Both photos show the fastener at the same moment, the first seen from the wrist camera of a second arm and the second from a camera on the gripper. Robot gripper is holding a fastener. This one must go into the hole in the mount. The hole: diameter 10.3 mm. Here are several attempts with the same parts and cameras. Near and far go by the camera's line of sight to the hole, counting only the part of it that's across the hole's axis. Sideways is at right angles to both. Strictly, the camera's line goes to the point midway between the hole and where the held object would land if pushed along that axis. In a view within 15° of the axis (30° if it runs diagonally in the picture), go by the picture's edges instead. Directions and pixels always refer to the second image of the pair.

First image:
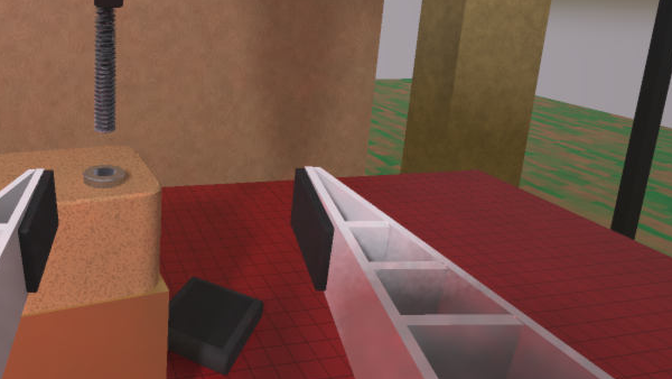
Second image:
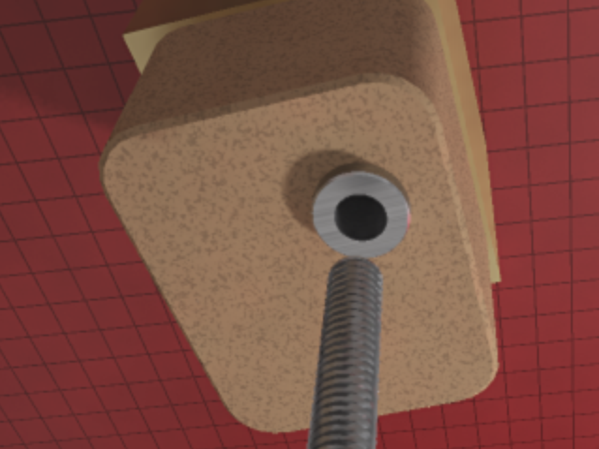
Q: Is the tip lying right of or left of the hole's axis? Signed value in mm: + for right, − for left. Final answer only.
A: 0.0
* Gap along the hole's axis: 19.7 mm

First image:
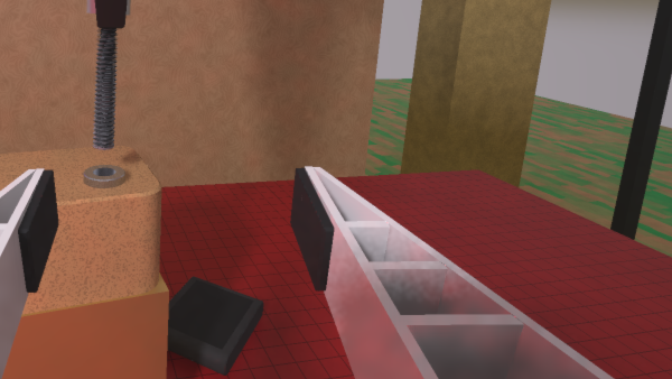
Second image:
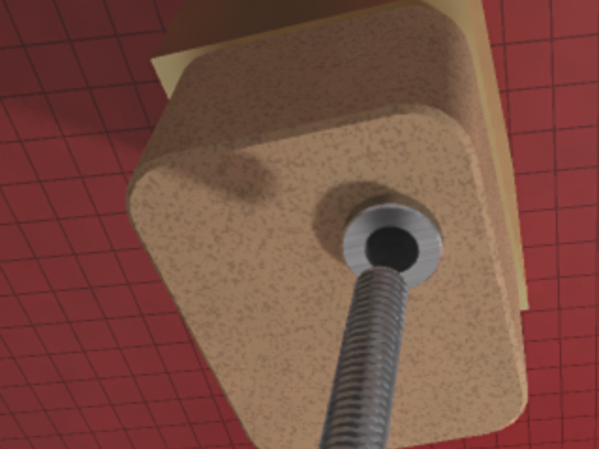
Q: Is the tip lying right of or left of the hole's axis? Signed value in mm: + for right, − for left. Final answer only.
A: -1.3
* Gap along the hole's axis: 11.3 mm

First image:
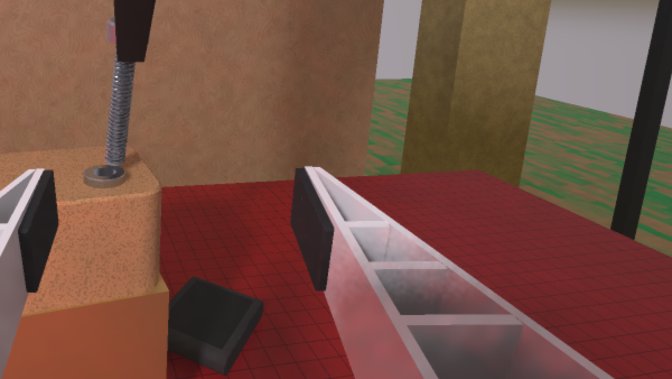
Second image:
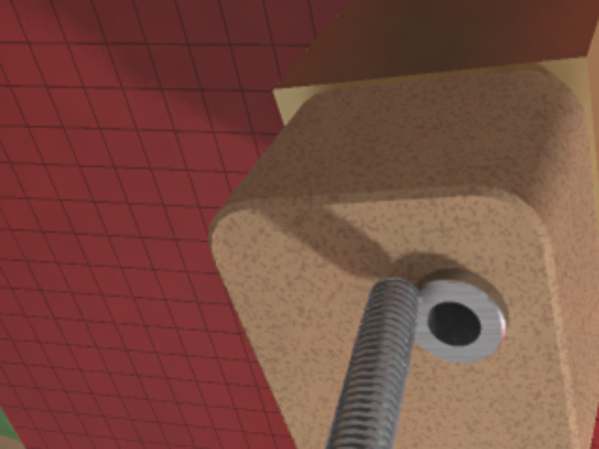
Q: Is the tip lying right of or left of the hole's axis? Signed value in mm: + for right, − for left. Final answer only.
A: -11.5
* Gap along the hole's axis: 1.1 mm

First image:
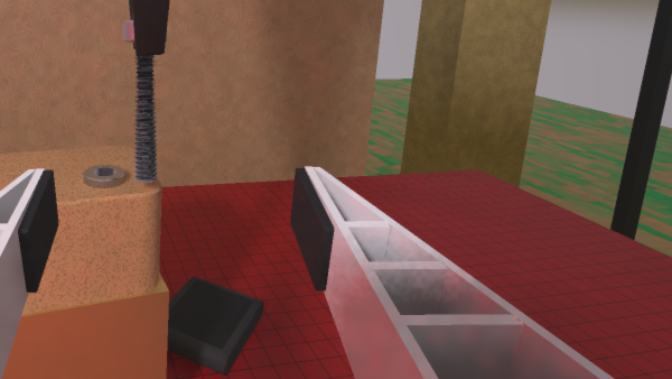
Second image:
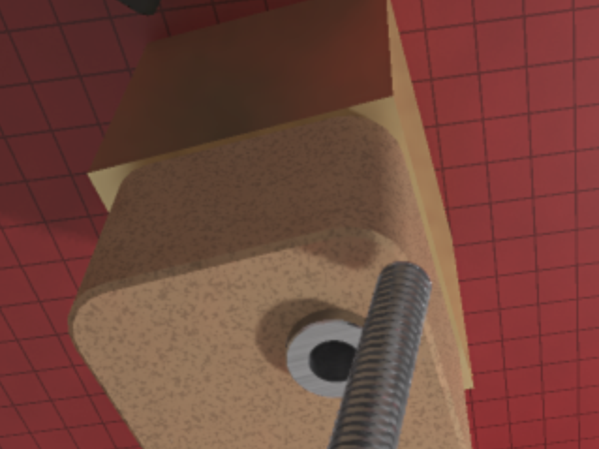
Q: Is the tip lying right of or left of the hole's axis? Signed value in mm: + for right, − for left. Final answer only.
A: +13.1
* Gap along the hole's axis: 1.5 mm
